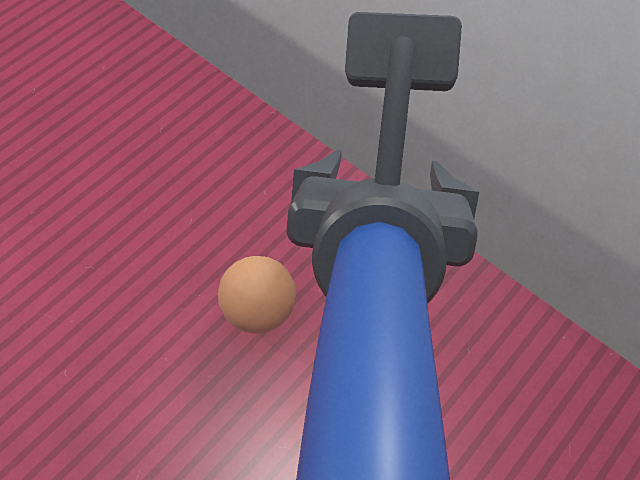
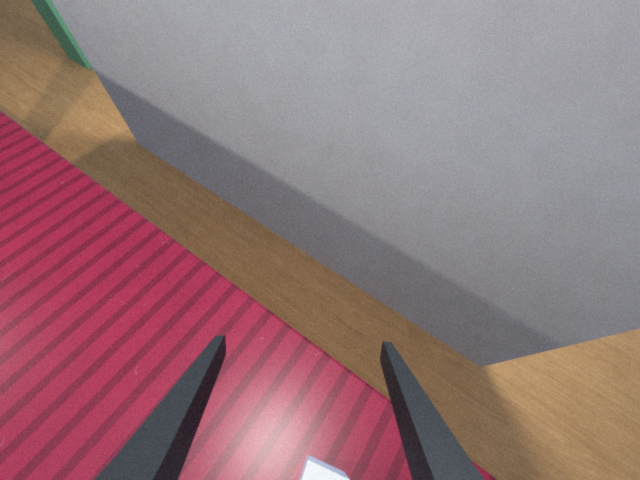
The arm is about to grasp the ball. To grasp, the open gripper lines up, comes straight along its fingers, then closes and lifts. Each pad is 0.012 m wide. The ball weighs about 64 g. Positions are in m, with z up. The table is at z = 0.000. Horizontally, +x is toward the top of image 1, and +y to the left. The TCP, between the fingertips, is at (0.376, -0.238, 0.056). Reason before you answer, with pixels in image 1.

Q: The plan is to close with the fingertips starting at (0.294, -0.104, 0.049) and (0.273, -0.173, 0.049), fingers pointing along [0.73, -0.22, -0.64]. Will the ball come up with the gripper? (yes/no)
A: Open fingertips: (211, 256) and (303, 280)
Their height above the table: 0.049 m
Way in: clear.
The fingers overlap it by 0.020 m from their tips.
They meet a corner or a slope.
That's too steep for friction to hold.
Answer: no
